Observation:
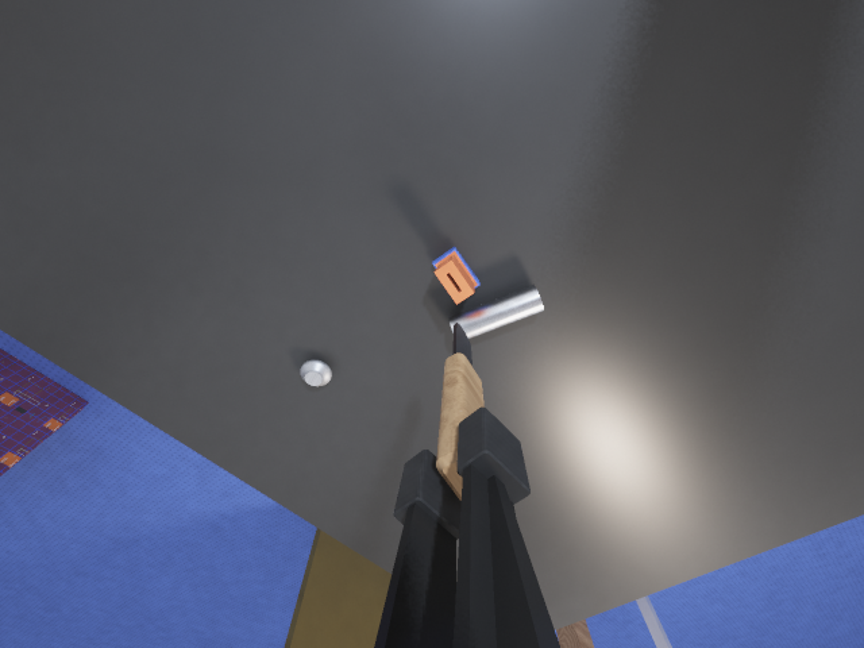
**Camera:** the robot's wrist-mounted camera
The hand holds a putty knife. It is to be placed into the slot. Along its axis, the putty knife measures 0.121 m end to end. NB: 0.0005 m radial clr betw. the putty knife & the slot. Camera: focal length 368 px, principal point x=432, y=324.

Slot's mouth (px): x=454, y=282
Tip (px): x=462, y=329
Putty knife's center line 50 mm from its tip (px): x=463, y=368
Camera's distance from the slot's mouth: 28.1 cm
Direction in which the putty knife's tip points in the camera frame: [0.07, -0.34, 0.94]
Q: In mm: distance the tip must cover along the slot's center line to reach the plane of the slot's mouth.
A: Hard to tell when looking along the axis: about 64 to 93 mm. A look from the side would settle it.
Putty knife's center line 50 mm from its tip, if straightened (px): x=458, y=365
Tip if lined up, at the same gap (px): x=447, y=307
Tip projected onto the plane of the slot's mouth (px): x=465, y=300
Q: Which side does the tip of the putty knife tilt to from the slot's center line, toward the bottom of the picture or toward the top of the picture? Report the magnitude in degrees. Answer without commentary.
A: Up, 2 degrees
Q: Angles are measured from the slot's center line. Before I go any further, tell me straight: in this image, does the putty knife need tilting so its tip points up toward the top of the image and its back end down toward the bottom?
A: No
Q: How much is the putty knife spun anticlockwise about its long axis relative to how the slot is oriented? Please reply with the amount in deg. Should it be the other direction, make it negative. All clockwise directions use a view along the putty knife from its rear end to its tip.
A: -4
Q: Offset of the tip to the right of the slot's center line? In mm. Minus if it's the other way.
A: 9.1
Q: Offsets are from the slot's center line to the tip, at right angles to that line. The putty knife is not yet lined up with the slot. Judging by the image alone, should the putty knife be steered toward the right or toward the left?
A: Toward the left
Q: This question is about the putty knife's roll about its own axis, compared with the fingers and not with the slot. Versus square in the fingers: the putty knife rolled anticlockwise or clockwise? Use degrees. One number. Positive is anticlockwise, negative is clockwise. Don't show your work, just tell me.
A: -12
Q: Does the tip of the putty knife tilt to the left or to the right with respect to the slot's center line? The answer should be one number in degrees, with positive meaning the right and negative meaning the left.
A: -2
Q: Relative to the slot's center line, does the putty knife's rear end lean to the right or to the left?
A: Right
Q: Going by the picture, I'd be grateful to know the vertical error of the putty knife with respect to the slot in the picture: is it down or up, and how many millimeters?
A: Down, 13.5 mm
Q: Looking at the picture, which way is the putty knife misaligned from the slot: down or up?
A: Down
